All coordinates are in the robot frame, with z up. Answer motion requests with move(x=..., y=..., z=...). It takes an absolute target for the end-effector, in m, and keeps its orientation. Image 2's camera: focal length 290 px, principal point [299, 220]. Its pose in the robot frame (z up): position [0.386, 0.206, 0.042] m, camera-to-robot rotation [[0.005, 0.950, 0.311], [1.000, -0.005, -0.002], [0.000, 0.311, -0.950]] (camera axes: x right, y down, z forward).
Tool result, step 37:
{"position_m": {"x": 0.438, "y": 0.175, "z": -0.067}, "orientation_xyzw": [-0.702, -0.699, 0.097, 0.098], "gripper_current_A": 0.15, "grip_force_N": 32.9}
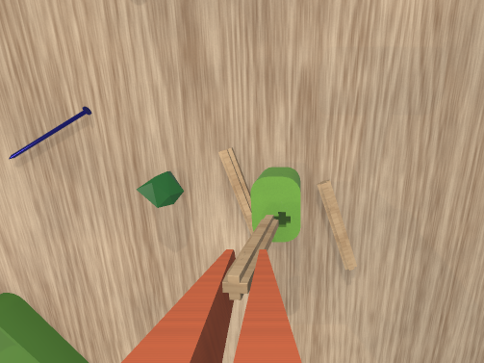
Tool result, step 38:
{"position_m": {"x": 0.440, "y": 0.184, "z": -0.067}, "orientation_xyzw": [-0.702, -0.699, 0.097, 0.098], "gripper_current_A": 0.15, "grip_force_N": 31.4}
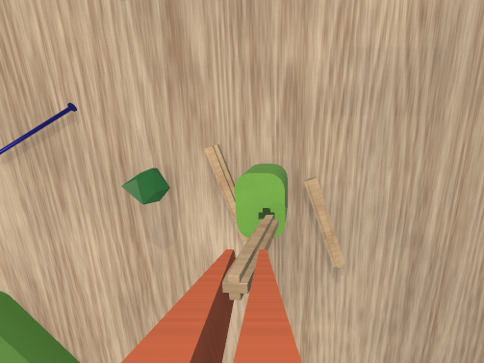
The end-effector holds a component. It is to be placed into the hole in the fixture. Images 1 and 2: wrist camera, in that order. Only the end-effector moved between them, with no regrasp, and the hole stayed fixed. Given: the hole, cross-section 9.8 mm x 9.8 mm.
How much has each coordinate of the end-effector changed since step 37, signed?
{"x": 0.002, "y": 0.009, "z": 0.000}
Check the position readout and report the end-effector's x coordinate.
0.440
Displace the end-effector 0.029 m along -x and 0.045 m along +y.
move(x=0.411, y=0.229, z=-0.067)
